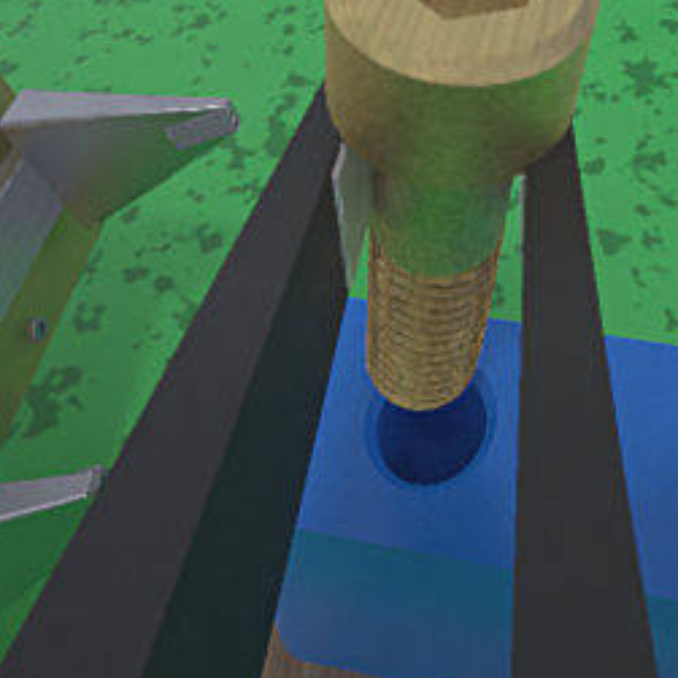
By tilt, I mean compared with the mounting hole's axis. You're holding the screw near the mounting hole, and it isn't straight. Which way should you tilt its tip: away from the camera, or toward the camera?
toward

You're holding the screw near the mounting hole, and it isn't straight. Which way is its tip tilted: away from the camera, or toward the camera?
away

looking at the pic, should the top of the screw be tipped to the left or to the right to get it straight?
left
